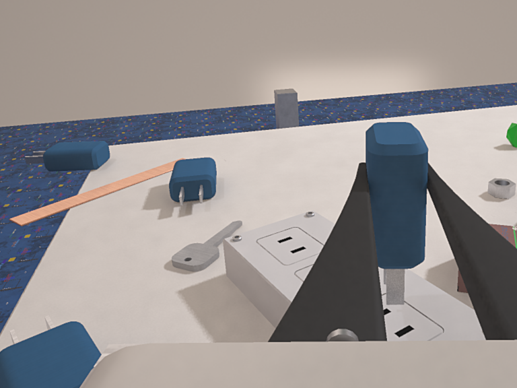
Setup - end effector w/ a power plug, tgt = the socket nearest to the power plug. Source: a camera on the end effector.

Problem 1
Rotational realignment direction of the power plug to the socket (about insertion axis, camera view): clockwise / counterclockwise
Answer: counterclockwise
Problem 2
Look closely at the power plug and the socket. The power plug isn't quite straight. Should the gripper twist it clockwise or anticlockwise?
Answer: anticlockwise
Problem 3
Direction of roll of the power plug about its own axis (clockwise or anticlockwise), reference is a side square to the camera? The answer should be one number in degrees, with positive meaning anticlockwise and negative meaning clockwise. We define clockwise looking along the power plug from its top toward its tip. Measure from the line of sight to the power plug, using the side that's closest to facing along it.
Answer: 6
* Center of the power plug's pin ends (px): (393, 293)
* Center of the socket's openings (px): (392, 322)
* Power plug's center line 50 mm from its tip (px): (394, 166)
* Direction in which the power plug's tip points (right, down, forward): [0.02, 0.95, 0.30]
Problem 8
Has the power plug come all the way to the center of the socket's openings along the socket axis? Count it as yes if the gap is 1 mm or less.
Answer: No
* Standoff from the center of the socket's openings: 12.3 mm
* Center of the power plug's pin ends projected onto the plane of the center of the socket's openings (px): (393, 321)
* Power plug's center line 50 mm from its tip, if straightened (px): (394, 166)
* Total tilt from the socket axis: 0°
